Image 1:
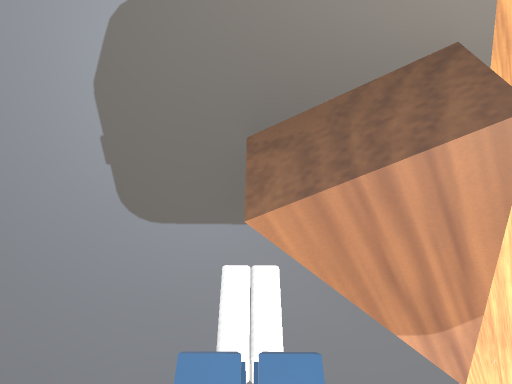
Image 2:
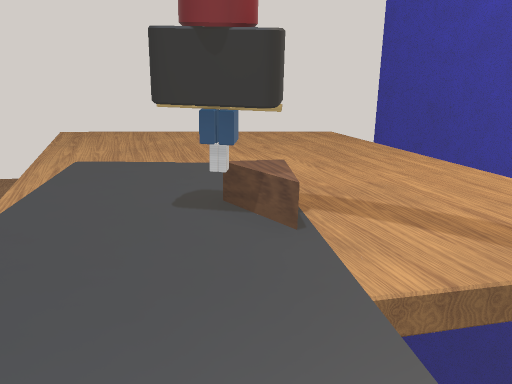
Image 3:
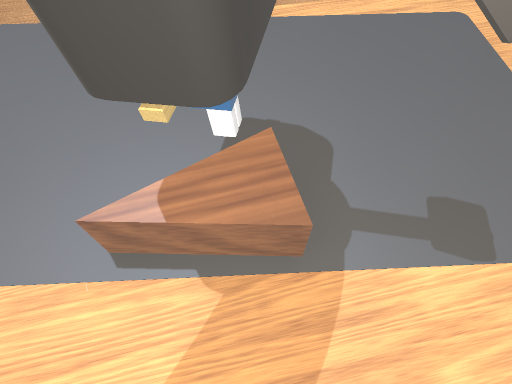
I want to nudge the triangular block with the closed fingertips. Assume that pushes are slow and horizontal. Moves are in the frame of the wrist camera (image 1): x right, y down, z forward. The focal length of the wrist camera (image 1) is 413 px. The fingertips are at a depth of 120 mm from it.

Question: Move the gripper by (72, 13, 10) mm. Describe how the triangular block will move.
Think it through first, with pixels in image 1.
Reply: The push goes from (250, 278) to (479, 312).
In image 1, it goes mostly right.
The center of mass is at (395, 218). Projected to the push's height, it's at (411, 256).
The push's line passes below the center of mass.
Pushing right, below the center of mass, turns it counterclockwise.
Answer: It slides, and turns counterclockwise by about 25° (seen from above).

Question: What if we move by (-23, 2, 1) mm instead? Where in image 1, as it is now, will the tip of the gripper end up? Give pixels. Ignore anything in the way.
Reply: (172, 285)

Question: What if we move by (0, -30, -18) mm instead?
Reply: (249, 170)

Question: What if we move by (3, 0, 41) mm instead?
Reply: (260, 256)

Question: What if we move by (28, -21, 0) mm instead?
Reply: (348, 206)
